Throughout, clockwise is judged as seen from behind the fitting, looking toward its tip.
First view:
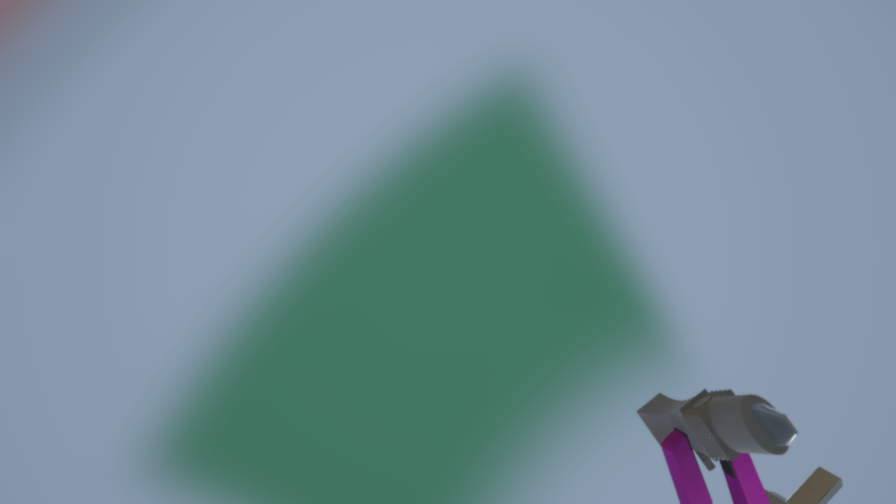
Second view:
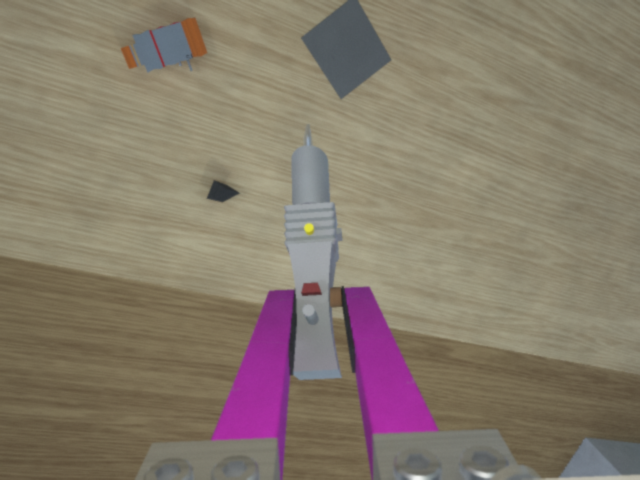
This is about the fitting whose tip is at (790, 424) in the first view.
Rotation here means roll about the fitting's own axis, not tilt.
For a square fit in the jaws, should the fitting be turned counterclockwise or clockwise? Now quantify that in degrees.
Clockwise, 4°

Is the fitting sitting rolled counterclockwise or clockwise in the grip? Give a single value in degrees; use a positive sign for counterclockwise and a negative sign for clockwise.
4
